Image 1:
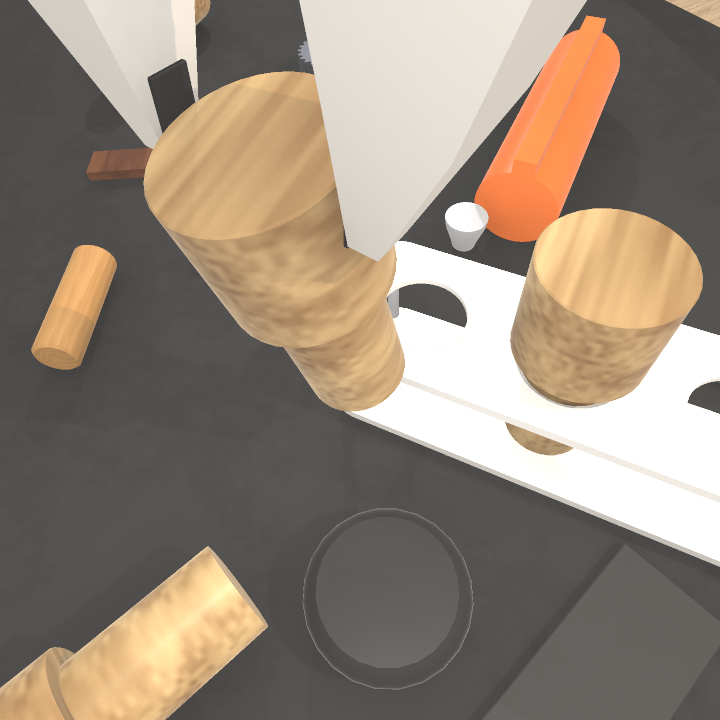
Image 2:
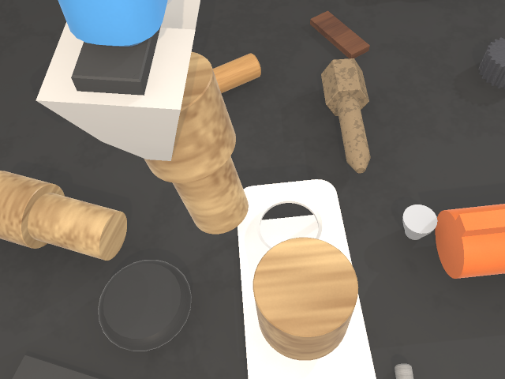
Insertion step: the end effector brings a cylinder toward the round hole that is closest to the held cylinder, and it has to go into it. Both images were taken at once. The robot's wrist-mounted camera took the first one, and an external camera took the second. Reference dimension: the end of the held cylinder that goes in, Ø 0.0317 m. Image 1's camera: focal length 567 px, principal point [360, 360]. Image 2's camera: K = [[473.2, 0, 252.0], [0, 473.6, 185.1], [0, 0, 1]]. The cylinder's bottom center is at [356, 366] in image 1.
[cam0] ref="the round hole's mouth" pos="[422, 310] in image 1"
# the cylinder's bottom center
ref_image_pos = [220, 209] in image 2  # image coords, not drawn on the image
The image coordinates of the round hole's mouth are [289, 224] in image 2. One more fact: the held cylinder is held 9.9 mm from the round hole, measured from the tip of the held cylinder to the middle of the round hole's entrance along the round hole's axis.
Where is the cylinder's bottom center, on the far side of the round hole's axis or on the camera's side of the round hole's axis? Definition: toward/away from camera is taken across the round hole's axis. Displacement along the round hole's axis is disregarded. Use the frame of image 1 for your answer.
Camera's side
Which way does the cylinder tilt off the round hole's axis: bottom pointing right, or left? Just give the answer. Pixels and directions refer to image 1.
Right
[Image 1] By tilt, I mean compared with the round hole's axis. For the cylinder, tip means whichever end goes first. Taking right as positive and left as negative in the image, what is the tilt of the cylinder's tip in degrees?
9°
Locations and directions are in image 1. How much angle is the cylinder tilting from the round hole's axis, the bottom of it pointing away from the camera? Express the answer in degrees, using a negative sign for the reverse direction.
5
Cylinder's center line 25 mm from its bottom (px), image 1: [336, 326]
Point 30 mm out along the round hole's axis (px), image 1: [425, 252]
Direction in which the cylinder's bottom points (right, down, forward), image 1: [0.22, 0.47, 0.86]
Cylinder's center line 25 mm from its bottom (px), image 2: [207, 181]
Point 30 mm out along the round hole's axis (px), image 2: [289, 195]
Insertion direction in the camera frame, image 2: [0.06, 0.55, 0.83]
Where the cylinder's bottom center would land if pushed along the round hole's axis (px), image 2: [222, 218]
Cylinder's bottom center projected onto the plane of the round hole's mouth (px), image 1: [358, 382]
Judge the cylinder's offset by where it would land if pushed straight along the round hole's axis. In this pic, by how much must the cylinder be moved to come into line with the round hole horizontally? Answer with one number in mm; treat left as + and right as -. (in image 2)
-37 mm
